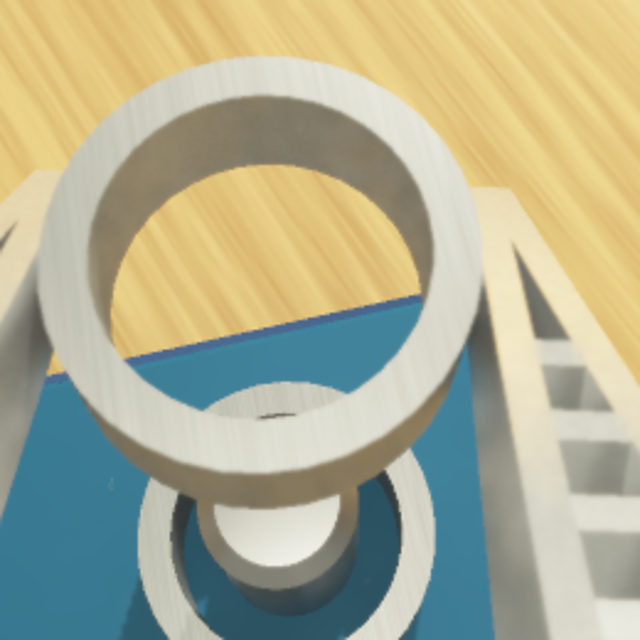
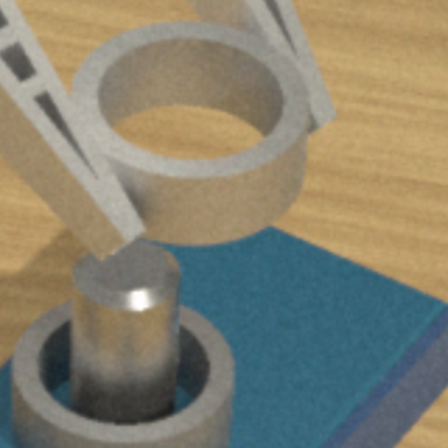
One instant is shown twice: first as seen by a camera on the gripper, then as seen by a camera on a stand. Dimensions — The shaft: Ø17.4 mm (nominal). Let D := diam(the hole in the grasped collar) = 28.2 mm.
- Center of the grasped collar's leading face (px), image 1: (267, 304)
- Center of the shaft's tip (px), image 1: (276, 499)
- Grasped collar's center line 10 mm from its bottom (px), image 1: (263, 262)
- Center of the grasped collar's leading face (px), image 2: (186, 165)
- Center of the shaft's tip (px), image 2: (127, 264)
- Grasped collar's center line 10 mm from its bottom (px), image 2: (189, 116)
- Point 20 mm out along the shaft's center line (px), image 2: (130, 167)
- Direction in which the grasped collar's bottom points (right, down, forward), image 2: [-0.01, 0.78, 0.63]
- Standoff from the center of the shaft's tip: 27.9 mm
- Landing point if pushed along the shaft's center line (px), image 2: (180, 303)
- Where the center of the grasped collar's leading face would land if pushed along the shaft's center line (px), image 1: (282, 382)
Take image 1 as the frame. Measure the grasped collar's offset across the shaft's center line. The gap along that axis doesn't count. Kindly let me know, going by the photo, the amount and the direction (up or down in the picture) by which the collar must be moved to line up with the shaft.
Down, 12.3 mm
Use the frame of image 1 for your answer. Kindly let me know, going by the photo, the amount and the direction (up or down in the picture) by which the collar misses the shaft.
Up, 12.3 mm
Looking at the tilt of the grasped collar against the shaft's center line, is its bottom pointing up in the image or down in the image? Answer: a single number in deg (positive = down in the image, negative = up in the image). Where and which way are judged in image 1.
2
